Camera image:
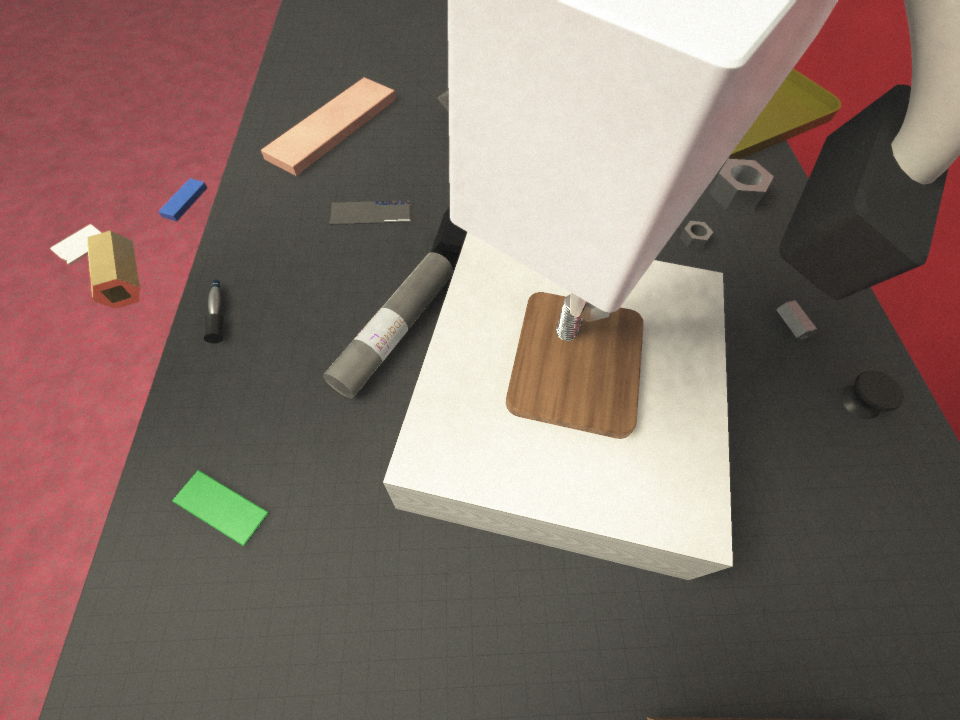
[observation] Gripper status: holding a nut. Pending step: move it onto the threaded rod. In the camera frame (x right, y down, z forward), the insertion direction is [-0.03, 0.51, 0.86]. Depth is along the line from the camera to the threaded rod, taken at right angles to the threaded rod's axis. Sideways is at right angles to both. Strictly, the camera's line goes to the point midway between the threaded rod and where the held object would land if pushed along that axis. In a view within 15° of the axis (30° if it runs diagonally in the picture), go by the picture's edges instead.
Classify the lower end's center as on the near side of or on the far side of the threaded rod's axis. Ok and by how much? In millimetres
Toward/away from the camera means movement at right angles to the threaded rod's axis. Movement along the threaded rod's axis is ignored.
0.2 mm to the near side
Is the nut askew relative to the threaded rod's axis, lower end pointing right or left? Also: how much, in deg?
3 degrees right
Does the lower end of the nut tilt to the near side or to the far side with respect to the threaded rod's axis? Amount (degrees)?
3 degrees to the near side
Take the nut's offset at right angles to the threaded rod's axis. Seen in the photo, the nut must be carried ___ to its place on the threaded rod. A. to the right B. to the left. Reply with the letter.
B
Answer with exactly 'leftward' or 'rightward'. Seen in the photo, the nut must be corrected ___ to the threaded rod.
leftward
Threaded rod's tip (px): (576, 302)
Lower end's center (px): (590, 305)
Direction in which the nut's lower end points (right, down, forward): [0.01, 0.57, 0.82]
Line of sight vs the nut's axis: 42 degrees
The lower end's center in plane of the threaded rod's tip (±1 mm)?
Yes
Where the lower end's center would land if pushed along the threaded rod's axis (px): (589, 306)
